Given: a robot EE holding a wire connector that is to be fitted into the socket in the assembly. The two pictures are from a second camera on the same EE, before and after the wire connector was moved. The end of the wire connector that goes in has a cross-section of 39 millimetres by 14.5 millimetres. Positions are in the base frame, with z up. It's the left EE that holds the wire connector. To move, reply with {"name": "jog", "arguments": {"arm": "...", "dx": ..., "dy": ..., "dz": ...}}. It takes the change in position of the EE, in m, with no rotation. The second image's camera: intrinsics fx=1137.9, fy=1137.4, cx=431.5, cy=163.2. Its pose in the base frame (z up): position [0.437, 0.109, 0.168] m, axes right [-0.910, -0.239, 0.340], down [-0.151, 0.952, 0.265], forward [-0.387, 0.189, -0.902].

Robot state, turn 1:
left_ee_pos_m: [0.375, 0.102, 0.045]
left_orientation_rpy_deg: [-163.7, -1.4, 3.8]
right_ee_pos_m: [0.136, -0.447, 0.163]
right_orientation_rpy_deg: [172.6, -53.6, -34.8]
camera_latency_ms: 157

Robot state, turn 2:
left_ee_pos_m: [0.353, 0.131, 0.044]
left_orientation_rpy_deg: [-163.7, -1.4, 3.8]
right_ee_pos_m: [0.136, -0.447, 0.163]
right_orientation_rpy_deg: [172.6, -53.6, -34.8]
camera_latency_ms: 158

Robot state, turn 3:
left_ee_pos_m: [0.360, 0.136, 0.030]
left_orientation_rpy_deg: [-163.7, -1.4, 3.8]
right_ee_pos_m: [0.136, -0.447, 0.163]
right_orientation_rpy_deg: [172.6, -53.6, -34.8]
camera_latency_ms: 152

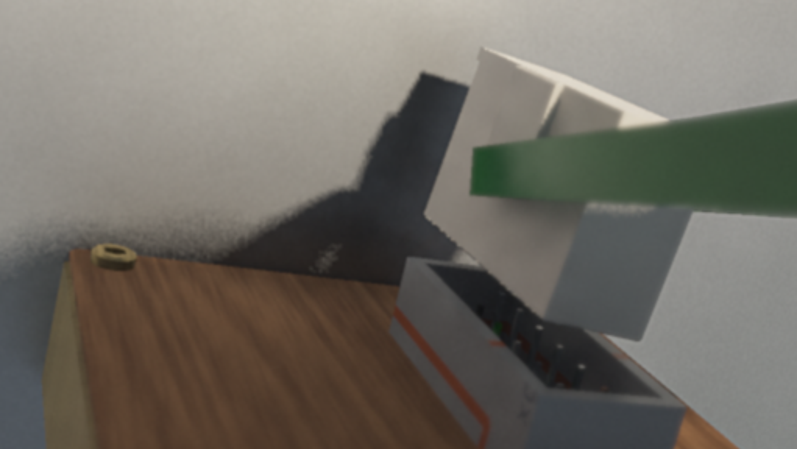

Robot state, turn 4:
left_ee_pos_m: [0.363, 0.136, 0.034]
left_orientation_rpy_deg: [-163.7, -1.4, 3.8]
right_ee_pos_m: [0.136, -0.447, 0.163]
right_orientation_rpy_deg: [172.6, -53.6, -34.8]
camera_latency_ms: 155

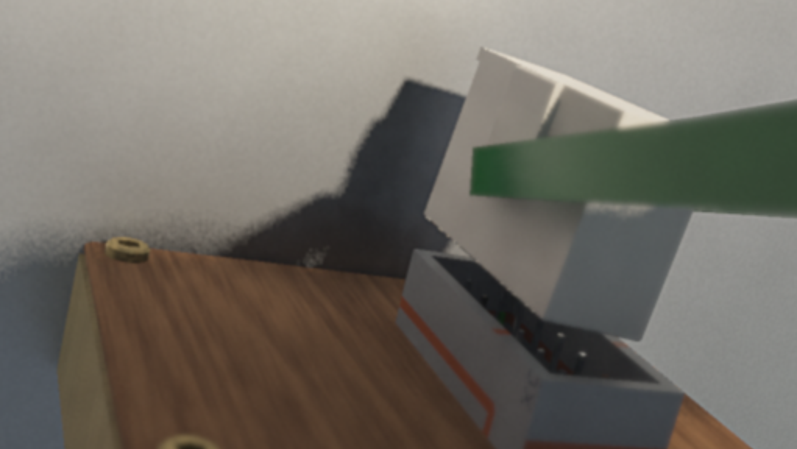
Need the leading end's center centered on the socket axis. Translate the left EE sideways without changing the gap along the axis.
{"name": "jog", "arguments": {"arm": "left", "dx": 0.000, "dy": 0.000, "dz": 0.006}}
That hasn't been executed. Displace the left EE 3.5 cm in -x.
{"name": "jog", "arguments": {"arm": "left", "dx": -0.035, "dy": 0.000, "dz": 0.000}}
